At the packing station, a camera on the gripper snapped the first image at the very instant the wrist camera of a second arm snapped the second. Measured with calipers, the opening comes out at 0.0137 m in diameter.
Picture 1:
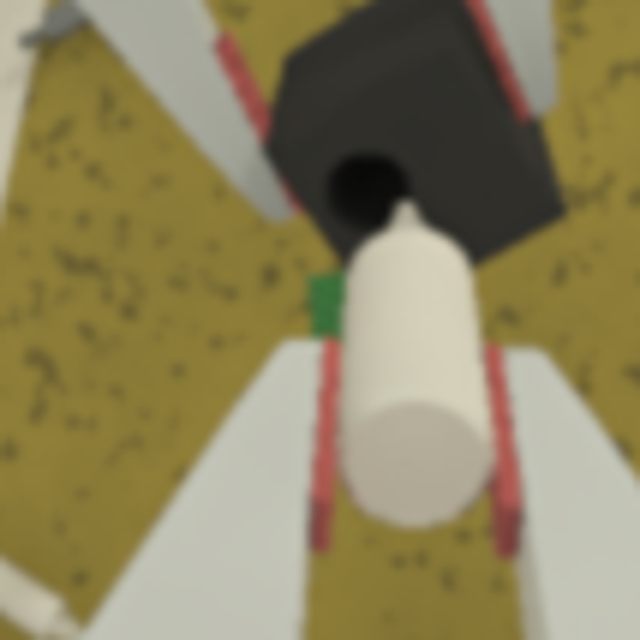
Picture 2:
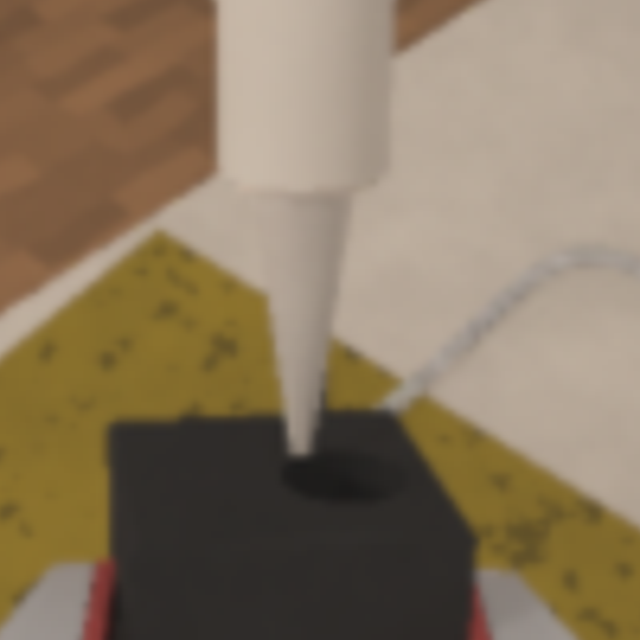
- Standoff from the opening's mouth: 1.0 mm
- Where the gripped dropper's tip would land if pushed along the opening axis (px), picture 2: (301, 460)
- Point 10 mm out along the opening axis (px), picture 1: (366, 218)
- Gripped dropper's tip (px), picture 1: (406, 208)
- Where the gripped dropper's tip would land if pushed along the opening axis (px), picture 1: (406, 205)
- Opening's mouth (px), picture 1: (367, 193)
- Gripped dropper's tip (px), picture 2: (301, 451)

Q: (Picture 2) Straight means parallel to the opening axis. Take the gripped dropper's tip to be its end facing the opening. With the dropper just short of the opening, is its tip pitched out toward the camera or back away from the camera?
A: Back away from the camera
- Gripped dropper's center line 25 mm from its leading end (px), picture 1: (408, 271)
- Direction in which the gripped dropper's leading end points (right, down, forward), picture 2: [0.02, 0.88, 0.48]
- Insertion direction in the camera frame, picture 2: [0.00, 0.90, 0.44]
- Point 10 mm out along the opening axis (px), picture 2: (349, 386)
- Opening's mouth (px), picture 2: (345, 476)

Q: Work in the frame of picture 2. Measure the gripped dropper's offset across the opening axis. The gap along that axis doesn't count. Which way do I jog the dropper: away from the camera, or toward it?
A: toward

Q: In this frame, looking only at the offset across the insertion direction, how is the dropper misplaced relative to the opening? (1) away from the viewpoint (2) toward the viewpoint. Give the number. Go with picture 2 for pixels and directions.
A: 1
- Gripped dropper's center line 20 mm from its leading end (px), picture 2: (302, 271)

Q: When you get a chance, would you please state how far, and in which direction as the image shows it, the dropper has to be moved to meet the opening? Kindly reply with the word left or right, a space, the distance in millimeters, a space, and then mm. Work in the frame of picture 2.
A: right 4.7 mm

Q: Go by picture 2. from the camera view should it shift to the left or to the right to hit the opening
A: to the right

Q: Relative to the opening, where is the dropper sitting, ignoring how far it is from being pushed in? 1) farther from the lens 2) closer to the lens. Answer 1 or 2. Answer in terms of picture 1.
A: 1

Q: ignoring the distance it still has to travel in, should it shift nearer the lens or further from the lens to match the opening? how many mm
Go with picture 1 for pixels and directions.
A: nearer the lens, 2.1 mm

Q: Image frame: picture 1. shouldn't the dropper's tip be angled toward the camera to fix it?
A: yes
